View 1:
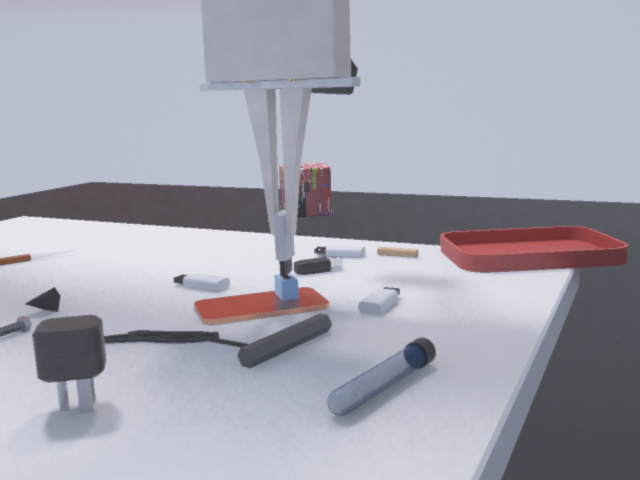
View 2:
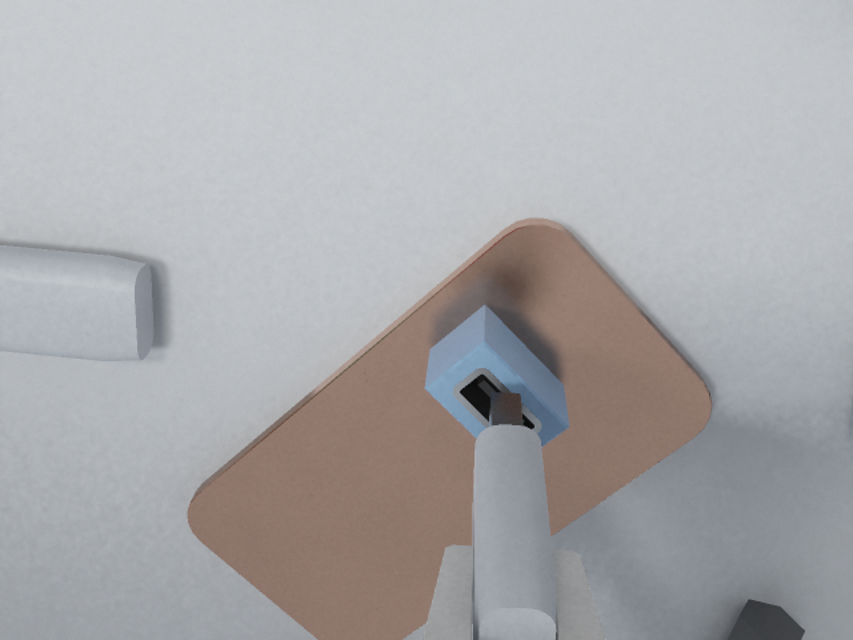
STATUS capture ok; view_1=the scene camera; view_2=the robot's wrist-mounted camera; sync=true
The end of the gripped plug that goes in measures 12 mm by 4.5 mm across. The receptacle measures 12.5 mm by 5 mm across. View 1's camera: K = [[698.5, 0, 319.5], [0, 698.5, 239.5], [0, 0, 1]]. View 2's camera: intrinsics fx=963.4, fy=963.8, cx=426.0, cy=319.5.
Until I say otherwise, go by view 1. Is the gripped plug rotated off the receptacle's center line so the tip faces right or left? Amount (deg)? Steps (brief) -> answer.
Tip at [286, 273]
30 mm back along its center line: [283, 233]
If it were straight, that would be at [284, 232]
The difference has a component of 0.8 px left
At about 1.41 px/mm, that's 0.8 / 1.41 = 0.6 mm
Its rear end leans asin(0.6 / 30) = 1° that way, so its tip points right
So: Right, 1°

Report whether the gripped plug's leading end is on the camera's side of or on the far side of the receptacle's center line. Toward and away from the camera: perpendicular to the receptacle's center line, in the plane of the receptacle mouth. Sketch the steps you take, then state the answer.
View 1: tip at [286, 273], receptacle at [285, 276]
View 2: tip at [503, 424], receptacle at [497, 409]
Let g be the gap along the axis, d the offset away from view 1's camera, and s the offset to the right in view 1
s ≈ 0.4 mm
In view 1 it looks 2.6 mm out along the axis: 0.97 g + 0.26 d = 2.6
In view 2 it looks 2.4 mm out along the axis: 0.49 g - 0.79 d - 0.37 s = 2.4
Solving: g = 3.0 mm, d = -1.3 mm
So: Camera's side

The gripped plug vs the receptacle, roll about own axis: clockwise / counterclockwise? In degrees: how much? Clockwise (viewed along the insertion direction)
Clockwise, 44°

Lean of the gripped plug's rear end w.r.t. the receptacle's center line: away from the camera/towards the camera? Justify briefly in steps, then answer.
If it were straight, the gripped plug would be seen about 75° from end-on
It's seen about 70° from end-on
Its rear end leans 75 - 70 = 5° towards the camera, so its tip points away from the camera
So: Towards

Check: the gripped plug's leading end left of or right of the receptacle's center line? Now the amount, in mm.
Right, 0.4 mm
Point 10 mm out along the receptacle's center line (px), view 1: [285, 263]
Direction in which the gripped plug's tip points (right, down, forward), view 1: [0.04, 0.96, 0.29]
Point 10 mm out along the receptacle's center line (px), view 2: [497, 443]
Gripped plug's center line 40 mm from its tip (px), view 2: [513, 625]
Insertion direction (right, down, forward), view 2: [0.06, -0.41, 0.91]
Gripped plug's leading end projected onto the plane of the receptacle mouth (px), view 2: [503, 414]
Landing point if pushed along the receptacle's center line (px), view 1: [286, 277]
